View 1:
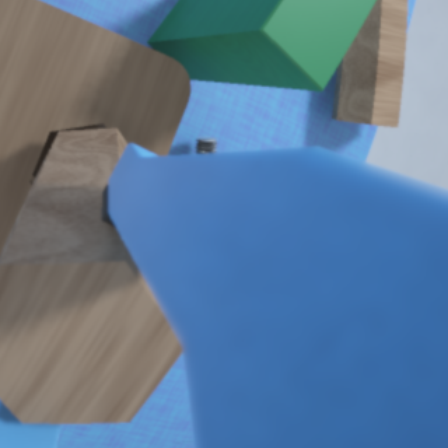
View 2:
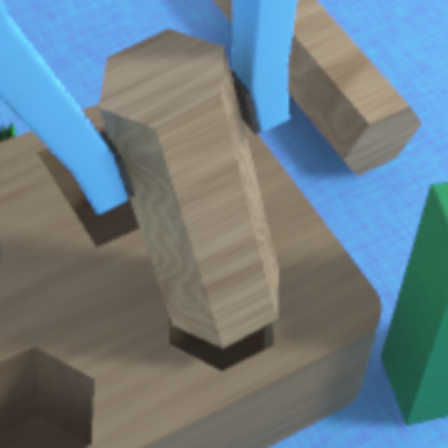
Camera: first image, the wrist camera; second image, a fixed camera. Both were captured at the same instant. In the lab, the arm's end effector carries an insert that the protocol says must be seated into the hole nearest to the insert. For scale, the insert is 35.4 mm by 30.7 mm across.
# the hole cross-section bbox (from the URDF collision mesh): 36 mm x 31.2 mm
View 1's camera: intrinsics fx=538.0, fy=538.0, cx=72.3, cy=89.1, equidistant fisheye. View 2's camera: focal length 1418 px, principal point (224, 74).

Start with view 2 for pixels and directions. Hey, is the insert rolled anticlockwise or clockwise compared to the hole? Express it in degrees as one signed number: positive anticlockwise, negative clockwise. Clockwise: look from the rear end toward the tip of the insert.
-4

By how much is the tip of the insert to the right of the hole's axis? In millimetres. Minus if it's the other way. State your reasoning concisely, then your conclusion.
Tip at (226, 297), hole at (220, 318)
Gap along the axis ≈ 11.1 mm
Pushed straight in, it lands at (223, 317)
Its miss has a component of 2.9 px to the right
Scale that way ≈ 3.33 px/mm
Offset = 2.9 / 3.33 = 0.9 mm
Final answer: +0.9

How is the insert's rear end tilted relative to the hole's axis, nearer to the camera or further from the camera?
Further
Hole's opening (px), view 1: (82, 173)
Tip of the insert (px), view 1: (90, 177)
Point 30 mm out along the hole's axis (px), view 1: (102, 194)
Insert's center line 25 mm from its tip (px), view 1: (87, 204)
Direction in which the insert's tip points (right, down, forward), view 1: [0.07, -0.13, 0.99]
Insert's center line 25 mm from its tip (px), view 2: (211, 244)
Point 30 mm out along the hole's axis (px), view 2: (227, 262)
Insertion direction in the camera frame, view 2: [-0.06, 0.66, 0.75]
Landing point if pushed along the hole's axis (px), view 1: (84, 170)
